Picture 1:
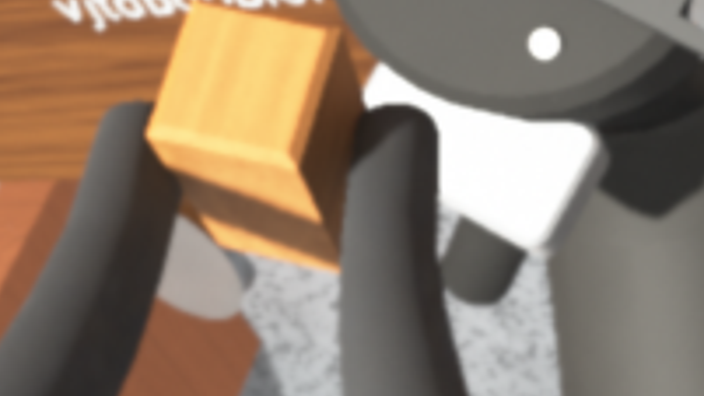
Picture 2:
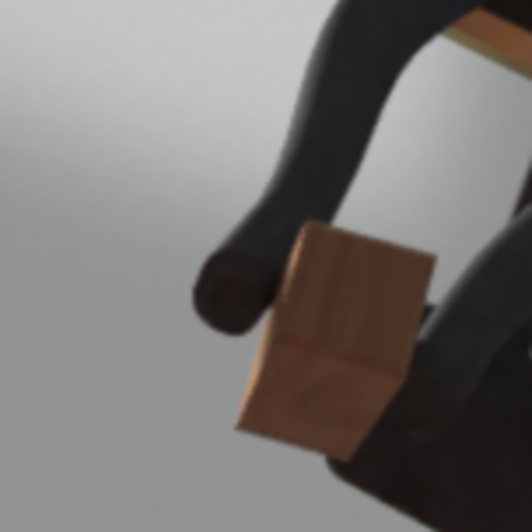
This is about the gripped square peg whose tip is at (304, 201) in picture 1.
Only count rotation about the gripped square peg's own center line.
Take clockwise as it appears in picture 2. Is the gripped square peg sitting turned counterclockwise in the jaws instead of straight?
yes
